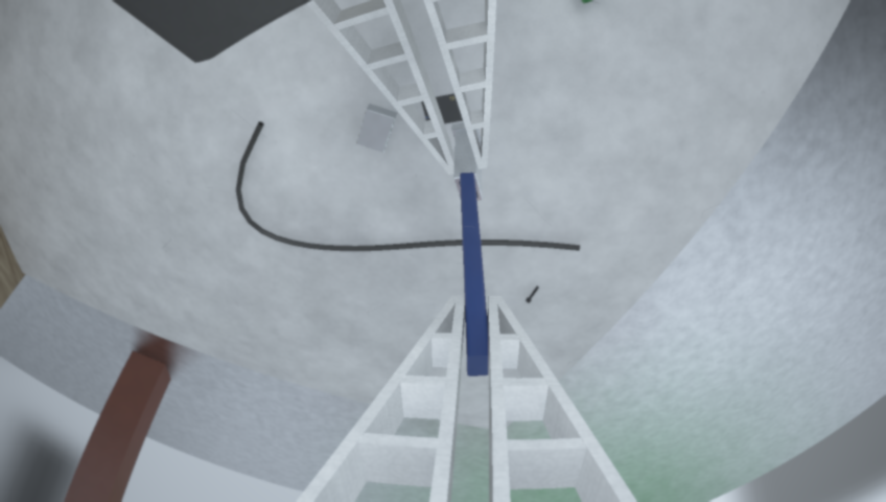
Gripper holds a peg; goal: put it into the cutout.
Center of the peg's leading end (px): (467, 183)
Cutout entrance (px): (468, 189)
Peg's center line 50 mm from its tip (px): (473, 272)
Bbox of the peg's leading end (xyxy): [459, 172, 474, 194]
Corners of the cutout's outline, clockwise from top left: (458, 180), (473, 177), (478, 198), (464, 200)
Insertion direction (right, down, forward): [0.04, -0.72, 0.69]
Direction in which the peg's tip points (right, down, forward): [0.01, -0.69, 0.73]
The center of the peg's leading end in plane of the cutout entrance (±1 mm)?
Yes
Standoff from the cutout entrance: 0.5 mm
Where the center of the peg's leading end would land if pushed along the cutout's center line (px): (467, 182)
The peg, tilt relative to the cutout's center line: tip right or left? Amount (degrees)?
Left, 2 deg
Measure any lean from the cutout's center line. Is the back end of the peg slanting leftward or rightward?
It slants rightward.
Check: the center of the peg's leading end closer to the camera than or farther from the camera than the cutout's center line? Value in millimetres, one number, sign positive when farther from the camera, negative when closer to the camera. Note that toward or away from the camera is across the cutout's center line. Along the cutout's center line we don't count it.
-3.6
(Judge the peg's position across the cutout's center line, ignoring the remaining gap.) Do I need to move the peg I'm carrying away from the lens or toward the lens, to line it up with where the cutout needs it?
I need to move it away from the lens.
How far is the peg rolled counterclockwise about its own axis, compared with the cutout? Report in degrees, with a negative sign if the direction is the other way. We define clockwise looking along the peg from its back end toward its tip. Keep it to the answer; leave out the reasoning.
-12
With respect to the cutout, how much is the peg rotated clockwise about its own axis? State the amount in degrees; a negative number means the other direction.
12
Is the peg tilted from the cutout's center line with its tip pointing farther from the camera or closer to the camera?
Farther
